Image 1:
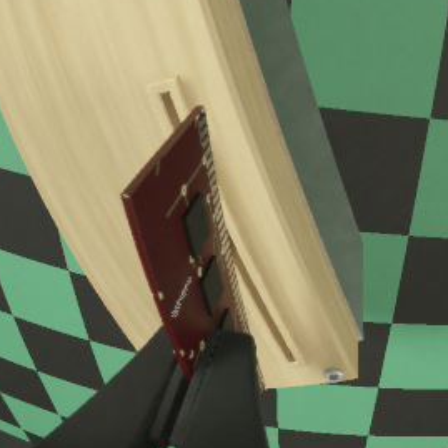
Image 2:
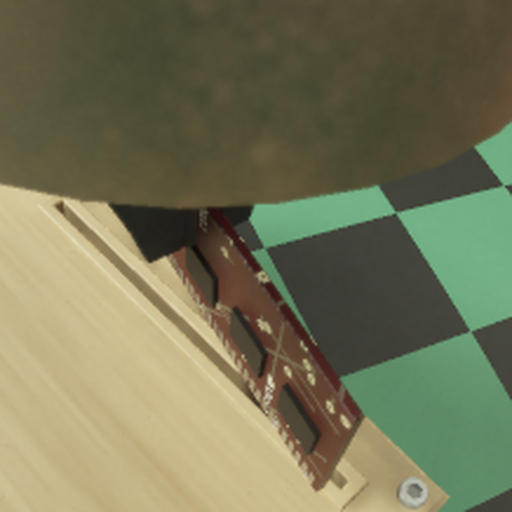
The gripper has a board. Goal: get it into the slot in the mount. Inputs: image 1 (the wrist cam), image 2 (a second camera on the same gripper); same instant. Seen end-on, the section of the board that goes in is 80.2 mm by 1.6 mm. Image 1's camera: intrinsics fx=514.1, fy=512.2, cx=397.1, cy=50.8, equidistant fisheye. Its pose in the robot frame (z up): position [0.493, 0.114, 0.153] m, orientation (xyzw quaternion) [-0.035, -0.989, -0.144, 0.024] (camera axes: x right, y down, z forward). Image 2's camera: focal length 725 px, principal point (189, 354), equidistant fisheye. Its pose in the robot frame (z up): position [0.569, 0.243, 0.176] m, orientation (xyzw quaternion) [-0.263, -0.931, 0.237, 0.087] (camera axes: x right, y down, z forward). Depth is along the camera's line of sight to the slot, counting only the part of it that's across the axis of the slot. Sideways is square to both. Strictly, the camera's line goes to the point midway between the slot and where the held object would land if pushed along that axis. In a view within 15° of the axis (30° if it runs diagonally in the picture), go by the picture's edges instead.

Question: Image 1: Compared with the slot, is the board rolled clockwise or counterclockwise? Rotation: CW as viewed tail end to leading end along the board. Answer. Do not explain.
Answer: clockwise
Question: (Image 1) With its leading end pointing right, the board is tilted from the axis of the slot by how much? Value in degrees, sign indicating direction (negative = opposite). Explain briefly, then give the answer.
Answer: Leading end at (233, 276)
10 mm back along its center line: (221, 308)
If it were straight, that would be at (223, 307)
The difference has a component of 2.5 px left
At about 5.05 px/mm, that's 2.5 / 5.05 = 0.5 mm
Its tail end leans asin(0.5 / 10) = 3° that way, so its leading end points right
Final answer: +3
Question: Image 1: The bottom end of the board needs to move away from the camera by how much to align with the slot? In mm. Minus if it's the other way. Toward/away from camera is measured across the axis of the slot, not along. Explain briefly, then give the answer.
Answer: Image 1: leading end at (233, 276), slot at (233, 254)
Image 2: leading end at (196, 296), slot at (187, 328)
Let g be the gap along the axis, d the offset away from image 1's camera, and s the offset to the right in image 1
s ≈ 1.5 mm
In image 1 it looks 4.6 mm out along the axis: 0.66 g + 0.75 d - 0.01 s = 4.6
In image 2 it looks 5.7 mm out along the axis: 0.52 g - 0.84 d + 0.13 s = 5.7
Solving: g = 8.5 mm, d = -1.3 mm
Final answer: +1.3
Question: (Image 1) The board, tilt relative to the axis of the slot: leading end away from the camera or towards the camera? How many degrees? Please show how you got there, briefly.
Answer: If it were straight, the board would be seen about 44° from end-on
It's seen about 46° from end-on
Its tail end leans 46 - 44 = 2° away from the camera, so its leading end points towards the camera
Final answer: towards, 2 degrees
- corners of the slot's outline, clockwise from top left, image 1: (161, 101), (171, 98), (295, 360), (287, 360)
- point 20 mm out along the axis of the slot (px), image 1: (214, 314)
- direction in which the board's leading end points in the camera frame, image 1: [0.00, -0.30, 0.95]
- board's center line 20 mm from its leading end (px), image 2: (196, 227)
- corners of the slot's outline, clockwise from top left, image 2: (57, 208), (66, 203), (344, 475), (336, 483)
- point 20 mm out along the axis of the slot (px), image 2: (191, 264)
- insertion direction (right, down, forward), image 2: [-0.04, 0.49, 0.87]
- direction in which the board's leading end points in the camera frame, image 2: [0.01, 0.45, 0.89]
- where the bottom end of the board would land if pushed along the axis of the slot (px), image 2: (194, 321)
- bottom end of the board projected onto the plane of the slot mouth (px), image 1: (241, 252)
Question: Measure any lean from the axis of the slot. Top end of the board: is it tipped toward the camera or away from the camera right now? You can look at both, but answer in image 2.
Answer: toward
